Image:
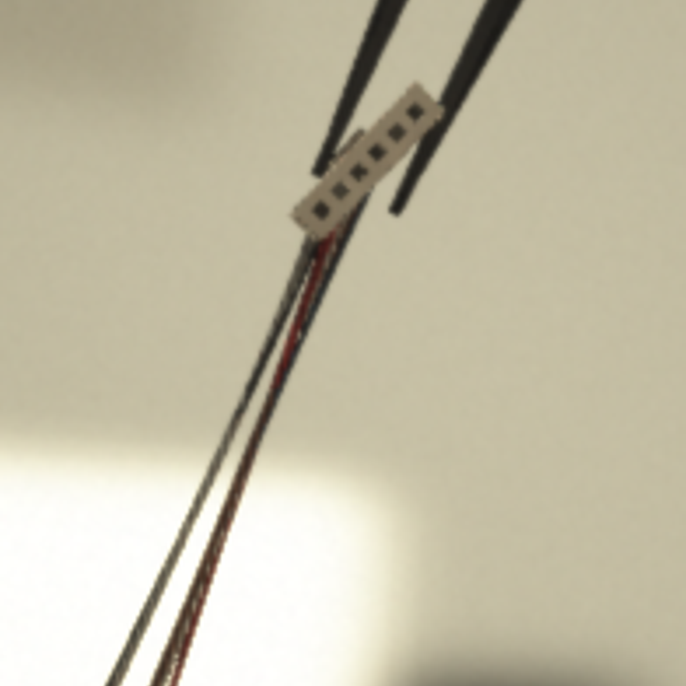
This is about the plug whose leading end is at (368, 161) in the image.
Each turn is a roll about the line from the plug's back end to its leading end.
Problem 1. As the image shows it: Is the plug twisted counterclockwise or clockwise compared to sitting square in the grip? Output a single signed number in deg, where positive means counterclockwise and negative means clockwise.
-18

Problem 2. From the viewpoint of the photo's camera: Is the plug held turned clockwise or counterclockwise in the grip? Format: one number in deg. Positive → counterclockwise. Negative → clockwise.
-18
